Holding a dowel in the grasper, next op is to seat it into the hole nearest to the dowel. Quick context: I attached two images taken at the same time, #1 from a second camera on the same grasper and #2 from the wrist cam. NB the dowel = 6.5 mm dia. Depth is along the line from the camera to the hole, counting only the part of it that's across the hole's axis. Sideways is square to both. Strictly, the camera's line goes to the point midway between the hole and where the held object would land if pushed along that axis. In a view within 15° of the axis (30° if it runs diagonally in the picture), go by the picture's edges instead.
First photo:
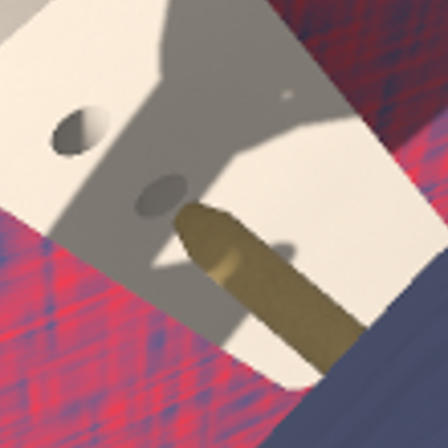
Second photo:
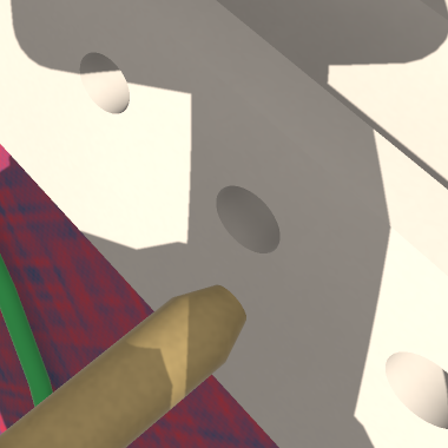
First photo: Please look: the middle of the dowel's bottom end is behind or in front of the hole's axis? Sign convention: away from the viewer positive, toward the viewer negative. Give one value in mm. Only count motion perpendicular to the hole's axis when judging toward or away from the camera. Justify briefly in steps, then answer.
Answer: The first photo: tip at (186, 215), hole at (161, 196)
The second photo: tip at (229, 303), hole at (247, 219)
Let g be the gap along the axis, d the offset away from the first photo's camera, and s the offset to the right in the first photo
s ≈ 1.0 mm
In the first photo it looks 3.2 mm out along the axis: 0.84 g + 0.55 d = 3.2
In the second photo it looks 4.4 mm across the axis (down is positive): -1.0 d + 0.02 s = 4.4
Solving: g = 6.7 mm, d = -4.4 mm
So: -4.4
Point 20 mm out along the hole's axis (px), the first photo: (254, 326)
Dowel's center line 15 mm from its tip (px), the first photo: (282, 298)
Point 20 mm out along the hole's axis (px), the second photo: (94, 340)
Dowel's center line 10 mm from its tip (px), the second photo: (144, 374)
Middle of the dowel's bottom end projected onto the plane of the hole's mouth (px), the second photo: (276, 263)
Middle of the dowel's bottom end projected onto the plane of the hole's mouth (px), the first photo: (156, 173)
